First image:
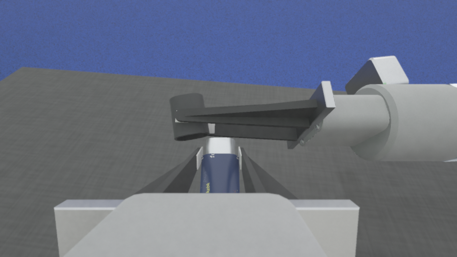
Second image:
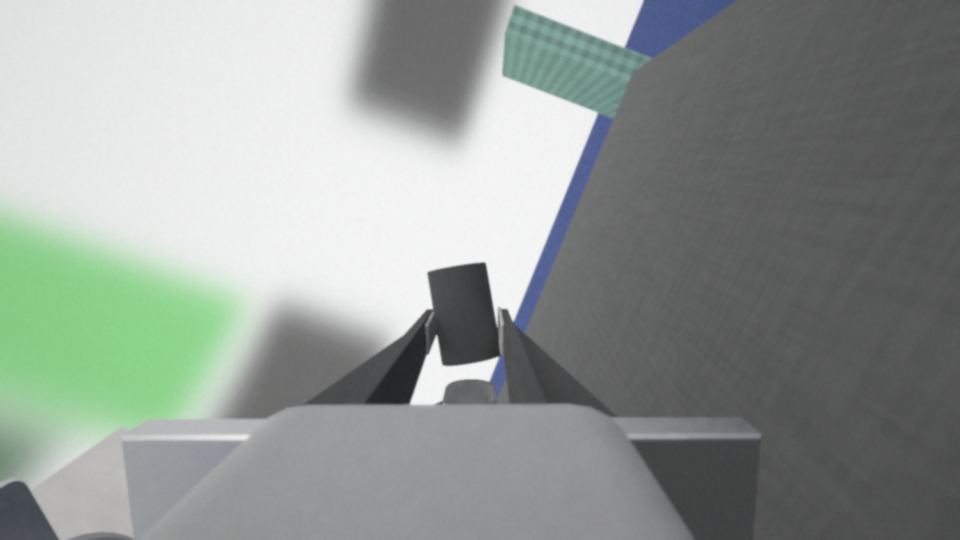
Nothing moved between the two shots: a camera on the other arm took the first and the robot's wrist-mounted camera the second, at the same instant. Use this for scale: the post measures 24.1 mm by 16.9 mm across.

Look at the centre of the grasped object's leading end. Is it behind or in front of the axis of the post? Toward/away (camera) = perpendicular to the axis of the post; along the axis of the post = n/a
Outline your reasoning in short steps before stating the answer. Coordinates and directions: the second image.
The second image: leading end at (472, 357), post at (469, 393)
The first image: leading end at (192, 137), post at (220, 141)
Let g be the gap along the axis, d the offset away from the second image's camera, and s the offset to the right in the second image
s ≈ 1.0 mm
In the second image it looks 12.8 mm out along the axis: 0.92 g + 0.4 d = 12.8
In the first image it looks -24.0 mm across the axis (right is positive): -1.0 d + 0.01 s = -24.0
Solving: g = 3.5 mm, d = 24.0 mm
=> behind
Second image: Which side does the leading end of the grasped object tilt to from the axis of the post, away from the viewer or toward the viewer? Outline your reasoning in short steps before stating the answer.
If it were straight, the grasped object would be seen about 71° from end-on
It's seen about 82° from end-on
Its back end leans 82 - 71 = 11° away from the viewer, so its leading end points toward the viewer
=> toward
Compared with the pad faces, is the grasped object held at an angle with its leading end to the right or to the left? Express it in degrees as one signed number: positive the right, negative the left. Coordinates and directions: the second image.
9
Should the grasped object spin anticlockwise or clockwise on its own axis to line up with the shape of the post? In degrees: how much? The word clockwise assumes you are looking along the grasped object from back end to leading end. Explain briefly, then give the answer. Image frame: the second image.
Across its leading end, its midline runs from (443, 362) to (501, 352)
Matched to the post, that would run from (443, 362) to (501, 352)
So it's rolled about 0°
=> 0°
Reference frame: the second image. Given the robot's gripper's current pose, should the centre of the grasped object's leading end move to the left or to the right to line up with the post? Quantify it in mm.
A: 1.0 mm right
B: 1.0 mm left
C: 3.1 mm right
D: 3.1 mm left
B
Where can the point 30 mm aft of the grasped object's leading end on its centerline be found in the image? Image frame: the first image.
(187, 104)
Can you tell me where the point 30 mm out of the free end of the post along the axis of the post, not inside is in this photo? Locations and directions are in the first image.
(221, 109)
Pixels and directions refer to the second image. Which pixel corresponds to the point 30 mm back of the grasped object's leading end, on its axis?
(459, 280)
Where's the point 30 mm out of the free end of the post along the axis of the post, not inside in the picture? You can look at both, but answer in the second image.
(468, 302)
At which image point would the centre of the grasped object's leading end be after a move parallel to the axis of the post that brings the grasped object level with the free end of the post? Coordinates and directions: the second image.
(472, 367)
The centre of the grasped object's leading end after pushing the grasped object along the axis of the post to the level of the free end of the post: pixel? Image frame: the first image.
(192, 141)
